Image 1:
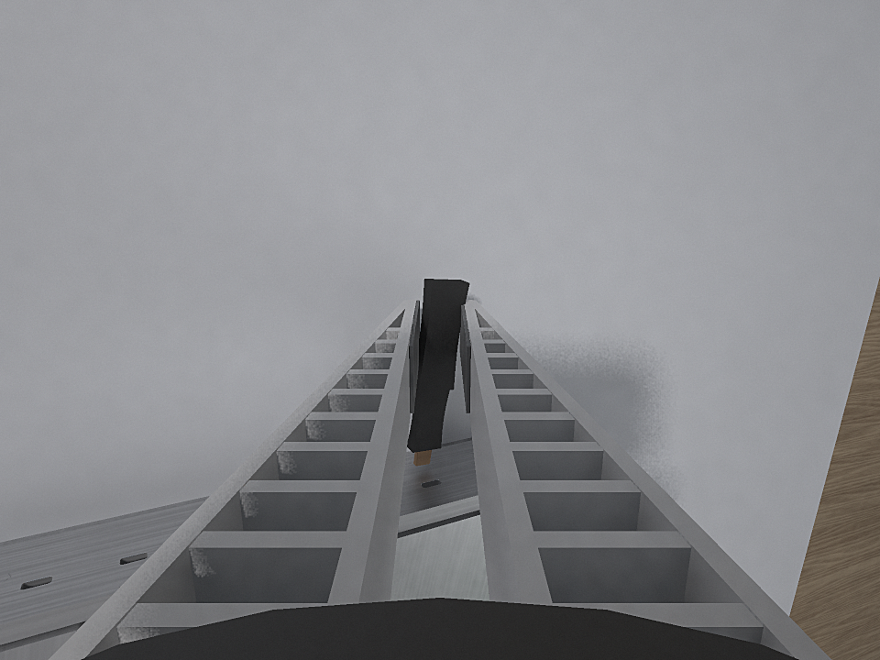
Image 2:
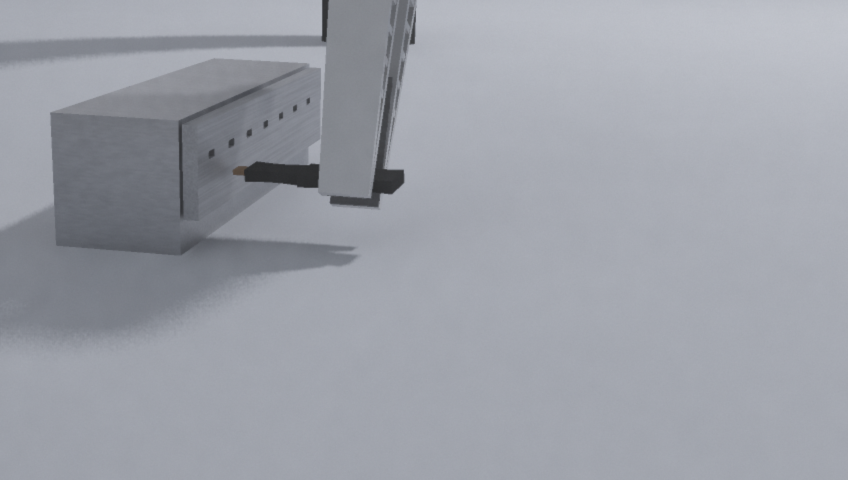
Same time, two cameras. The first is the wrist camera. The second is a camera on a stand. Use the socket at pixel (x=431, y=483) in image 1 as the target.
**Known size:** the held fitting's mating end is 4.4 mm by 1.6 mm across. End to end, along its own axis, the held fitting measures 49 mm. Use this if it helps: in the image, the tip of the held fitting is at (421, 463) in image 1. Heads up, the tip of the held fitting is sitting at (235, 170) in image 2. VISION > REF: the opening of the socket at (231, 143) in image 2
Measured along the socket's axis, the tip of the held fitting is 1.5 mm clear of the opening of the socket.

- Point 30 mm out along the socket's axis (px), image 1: (430, 371)
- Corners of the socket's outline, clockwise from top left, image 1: (420, 483), (438, 479), (442, 483), (423, 488)
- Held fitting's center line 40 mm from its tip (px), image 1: (442, 316)
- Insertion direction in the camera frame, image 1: [0.00, 0.96, 0.28]
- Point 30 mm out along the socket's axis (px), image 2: (333, 149)
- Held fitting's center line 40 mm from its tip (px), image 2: (367, 179)
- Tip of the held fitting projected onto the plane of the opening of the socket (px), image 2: (230, 169)
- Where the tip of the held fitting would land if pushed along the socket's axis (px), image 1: (421, 468)
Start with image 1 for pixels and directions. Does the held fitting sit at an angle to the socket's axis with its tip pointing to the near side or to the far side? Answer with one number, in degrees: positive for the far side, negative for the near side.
-2
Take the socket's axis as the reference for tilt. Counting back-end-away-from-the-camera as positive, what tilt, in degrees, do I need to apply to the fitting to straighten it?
-2 degrees
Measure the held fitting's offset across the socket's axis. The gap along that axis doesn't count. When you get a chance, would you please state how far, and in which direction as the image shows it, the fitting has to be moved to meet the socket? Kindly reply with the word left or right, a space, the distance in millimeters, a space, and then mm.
right 2.4 mm
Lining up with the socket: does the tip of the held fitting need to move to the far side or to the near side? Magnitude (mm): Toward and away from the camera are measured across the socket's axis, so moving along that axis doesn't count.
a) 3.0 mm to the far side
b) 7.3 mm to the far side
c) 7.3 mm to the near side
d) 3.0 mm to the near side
c
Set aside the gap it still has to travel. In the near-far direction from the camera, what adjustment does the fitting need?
Move it nearer the camera.
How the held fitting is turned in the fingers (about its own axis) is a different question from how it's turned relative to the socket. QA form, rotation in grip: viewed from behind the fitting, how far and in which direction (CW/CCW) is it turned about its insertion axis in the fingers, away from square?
32° CCW
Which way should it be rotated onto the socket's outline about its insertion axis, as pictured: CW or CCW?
CW
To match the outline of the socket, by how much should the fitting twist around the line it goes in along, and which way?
Clockwise, 6°.
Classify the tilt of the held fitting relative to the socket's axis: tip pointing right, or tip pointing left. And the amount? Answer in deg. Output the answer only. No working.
Left, 8°
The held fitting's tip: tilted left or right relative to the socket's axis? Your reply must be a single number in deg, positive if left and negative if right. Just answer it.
8
